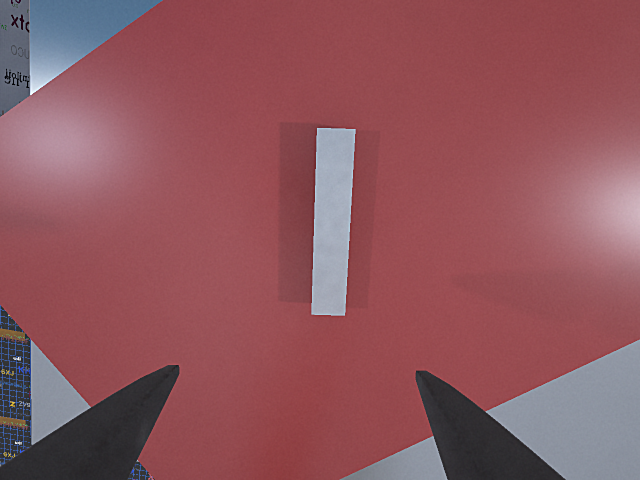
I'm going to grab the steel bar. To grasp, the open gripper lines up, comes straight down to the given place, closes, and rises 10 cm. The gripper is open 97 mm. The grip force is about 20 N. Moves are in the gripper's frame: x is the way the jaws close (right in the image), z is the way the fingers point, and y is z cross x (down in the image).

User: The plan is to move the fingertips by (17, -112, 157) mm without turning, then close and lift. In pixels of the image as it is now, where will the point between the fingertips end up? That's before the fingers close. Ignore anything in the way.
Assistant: (334, 118)

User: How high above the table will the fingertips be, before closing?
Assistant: 9 mm

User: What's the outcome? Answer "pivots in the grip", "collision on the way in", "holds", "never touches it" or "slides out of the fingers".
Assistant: never touches it

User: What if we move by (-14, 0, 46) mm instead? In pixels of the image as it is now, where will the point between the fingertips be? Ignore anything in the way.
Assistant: (276, 318)

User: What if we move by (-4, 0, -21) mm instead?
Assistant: (283, 408)
